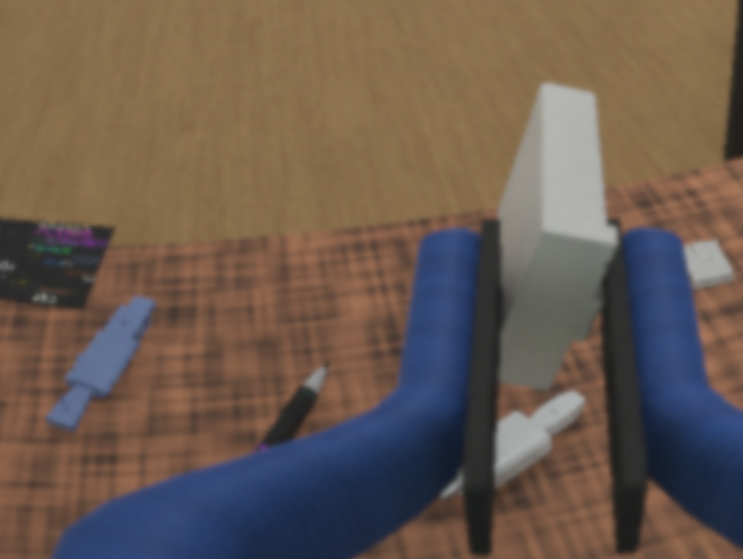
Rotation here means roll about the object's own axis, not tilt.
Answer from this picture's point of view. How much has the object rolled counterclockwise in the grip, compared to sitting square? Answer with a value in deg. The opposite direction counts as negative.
-15.5

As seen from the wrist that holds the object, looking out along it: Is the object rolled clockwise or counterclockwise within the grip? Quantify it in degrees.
Clockwise, 15.5°

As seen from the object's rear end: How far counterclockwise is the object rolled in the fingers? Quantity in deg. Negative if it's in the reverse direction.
-15.5

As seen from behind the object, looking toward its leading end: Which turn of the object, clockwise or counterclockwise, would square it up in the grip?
Counterclockwise
